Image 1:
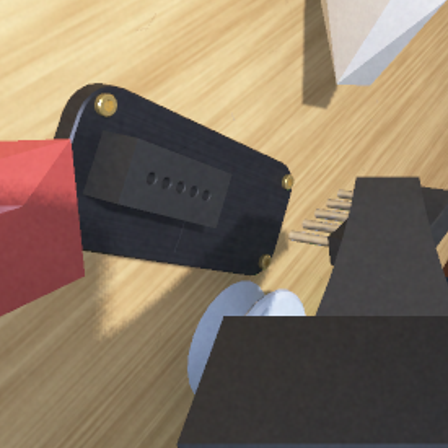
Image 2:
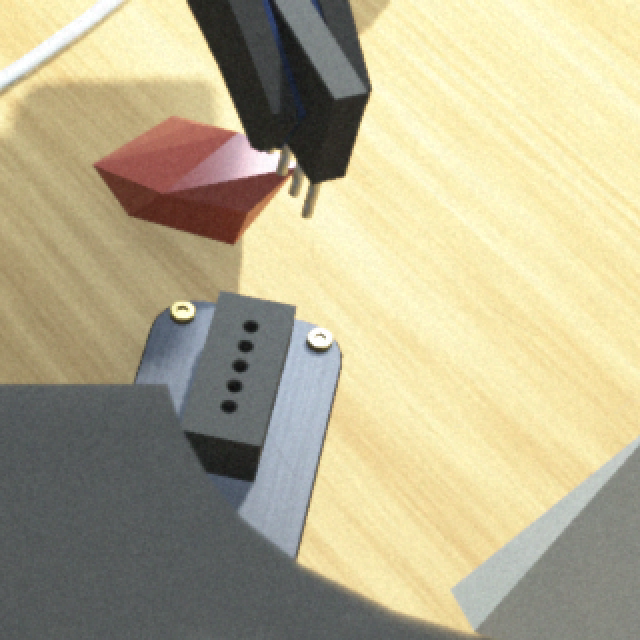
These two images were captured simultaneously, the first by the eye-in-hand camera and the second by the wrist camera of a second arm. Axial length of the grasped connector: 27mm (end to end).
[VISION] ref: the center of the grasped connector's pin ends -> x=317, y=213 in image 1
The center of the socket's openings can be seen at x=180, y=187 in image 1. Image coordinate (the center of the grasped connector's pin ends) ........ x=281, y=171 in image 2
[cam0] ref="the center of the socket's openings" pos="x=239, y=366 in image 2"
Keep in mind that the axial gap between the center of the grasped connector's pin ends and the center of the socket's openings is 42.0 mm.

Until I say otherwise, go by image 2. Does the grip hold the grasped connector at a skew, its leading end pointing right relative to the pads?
No
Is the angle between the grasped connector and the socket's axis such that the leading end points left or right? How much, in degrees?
4.3° left
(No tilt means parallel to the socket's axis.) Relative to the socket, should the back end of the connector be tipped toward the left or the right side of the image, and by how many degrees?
Toward the left side, 4.3 degrees
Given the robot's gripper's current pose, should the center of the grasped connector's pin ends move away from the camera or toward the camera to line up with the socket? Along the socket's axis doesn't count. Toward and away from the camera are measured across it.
Toward
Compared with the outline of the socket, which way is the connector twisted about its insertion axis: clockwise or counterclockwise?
It's twisted counterclockwise.
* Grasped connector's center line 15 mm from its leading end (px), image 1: x=381, y=223
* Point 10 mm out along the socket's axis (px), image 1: x=212, y=195
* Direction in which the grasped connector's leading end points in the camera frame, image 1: [-0.91, -0.13, 0.39]
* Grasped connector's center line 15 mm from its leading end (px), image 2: x=299, y=100
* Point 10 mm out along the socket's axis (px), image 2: x=245, y=328
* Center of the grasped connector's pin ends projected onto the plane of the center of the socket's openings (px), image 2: x=255, y=344
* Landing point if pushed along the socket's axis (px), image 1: x=166, y=175
